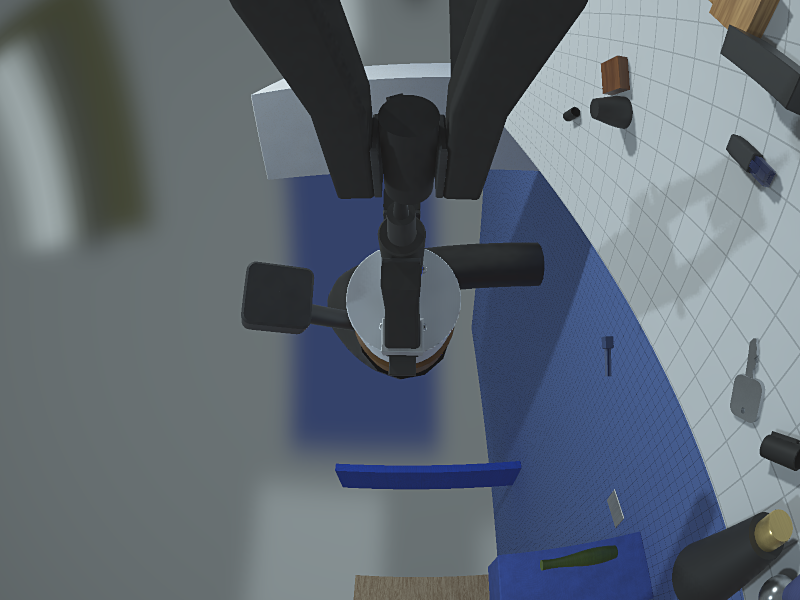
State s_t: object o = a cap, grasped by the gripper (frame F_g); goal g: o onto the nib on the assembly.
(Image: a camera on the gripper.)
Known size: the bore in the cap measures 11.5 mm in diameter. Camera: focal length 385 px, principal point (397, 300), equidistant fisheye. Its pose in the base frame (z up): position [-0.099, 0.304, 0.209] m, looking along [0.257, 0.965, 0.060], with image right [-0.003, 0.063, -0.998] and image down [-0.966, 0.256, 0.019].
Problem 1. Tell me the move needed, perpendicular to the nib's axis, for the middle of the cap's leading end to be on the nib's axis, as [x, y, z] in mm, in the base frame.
[-1.3, -0.1, 2.4]
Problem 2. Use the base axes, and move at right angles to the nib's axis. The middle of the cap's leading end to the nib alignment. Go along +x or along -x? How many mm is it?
-x, 1 mm
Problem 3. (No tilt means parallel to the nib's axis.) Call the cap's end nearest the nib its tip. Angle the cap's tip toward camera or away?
away
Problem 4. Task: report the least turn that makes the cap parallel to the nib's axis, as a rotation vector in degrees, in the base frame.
[0, 0, -3]
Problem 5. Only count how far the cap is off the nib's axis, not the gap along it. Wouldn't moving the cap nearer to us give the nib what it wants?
Yes
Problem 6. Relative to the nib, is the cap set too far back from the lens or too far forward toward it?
Too far back from the lens, 1 mm.
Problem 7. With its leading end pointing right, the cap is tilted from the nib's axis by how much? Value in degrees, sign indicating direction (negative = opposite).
0
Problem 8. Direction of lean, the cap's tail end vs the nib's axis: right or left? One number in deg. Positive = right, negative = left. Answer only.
0
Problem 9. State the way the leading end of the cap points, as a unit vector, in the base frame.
[-0.05, 1.00, 0.04]
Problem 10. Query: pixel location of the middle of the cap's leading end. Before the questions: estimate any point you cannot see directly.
(408, 185)
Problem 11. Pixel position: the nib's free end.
(400, 196)
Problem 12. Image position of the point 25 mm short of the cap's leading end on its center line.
(408, 124)
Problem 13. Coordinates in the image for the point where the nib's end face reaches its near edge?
(400, 200)
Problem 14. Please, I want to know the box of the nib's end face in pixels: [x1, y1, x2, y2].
[395, 192, 405, 200]
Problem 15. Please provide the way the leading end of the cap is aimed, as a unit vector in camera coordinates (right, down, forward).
[0.03, 0.30, 0.95]
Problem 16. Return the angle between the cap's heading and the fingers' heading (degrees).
7°
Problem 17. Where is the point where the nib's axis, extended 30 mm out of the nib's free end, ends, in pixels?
(398, 130)
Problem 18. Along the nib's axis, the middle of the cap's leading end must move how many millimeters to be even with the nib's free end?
4 mm
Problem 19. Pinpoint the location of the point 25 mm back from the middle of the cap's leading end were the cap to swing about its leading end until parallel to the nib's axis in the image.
(409, 128)
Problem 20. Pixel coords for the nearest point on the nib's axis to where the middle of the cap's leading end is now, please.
(400, 188)
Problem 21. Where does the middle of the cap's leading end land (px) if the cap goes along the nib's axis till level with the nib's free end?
(408, 192)
